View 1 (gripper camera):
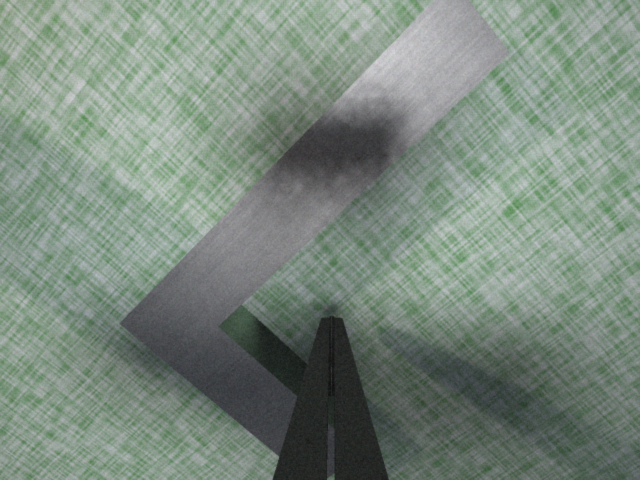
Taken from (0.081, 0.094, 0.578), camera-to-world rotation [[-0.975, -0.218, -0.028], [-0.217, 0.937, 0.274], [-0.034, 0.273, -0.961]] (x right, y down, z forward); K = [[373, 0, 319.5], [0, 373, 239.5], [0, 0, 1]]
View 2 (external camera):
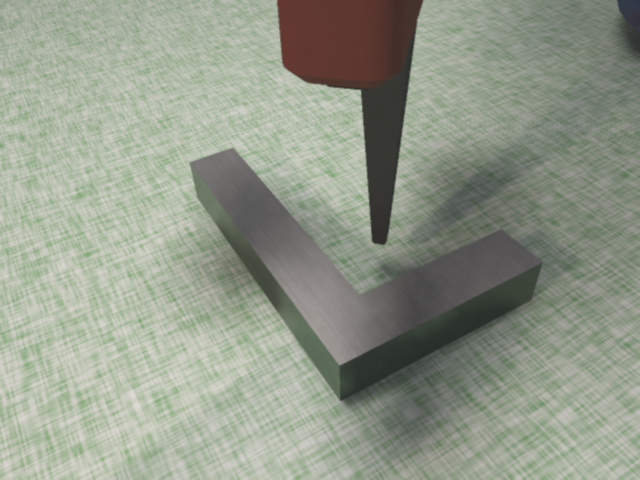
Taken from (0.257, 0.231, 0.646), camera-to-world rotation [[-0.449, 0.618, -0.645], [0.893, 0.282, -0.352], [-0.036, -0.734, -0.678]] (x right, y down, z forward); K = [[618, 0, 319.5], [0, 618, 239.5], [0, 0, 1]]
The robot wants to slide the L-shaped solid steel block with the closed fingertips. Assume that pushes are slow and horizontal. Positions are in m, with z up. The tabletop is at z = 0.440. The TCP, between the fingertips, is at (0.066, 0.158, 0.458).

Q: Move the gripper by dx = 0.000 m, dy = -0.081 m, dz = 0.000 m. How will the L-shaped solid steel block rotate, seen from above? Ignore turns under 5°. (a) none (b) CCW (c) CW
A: b

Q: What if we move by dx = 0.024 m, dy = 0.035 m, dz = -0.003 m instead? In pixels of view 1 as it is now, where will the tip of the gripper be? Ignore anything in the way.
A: (252, 385)

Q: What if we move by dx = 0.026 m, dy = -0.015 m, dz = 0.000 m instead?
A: (268, 270)
